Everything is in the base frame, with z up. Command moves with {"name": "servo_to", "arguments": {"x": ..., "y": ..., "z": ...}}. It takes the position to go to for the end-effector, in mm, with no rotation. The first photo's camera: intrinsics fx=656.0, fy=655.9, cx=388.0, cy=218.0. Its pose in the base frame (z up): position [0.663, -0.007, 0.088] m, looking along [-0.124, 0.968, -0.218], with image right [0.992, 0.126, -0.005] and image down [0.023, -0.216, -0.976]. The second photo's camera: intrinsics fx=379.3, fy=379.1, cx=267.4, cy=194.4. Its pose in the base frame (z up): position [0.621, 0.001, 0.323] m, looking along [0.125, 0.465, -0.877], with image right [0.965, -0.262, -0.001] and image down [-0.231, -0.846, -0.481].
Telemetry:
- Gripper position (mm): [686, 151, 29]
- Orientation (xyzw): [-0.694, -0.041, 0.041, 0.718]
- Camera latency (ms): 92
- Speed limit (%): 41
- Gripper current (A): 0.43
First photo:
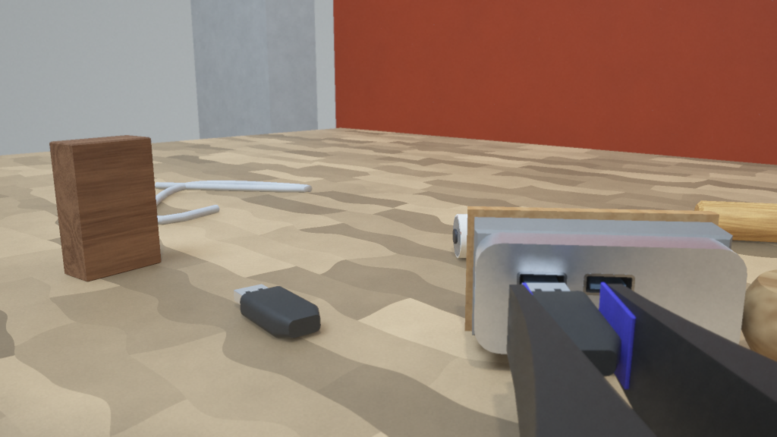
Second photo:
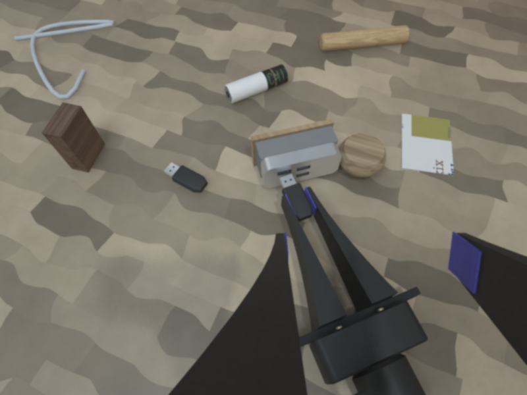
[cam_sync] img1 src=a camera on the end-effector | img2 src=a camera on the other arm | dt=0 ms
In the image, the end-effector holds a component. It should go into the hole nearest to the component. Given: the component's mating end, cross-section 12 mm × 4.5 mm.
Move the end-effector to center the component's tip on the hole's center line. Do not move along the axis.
{"name": "servo_to", "arguments": {"x": 686, "y": 151, "z": 30}}

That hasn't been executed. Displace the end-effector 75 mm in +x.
{"name": "servo_to", "arguments": {"x": 761, "y": 151, "z": 29}}
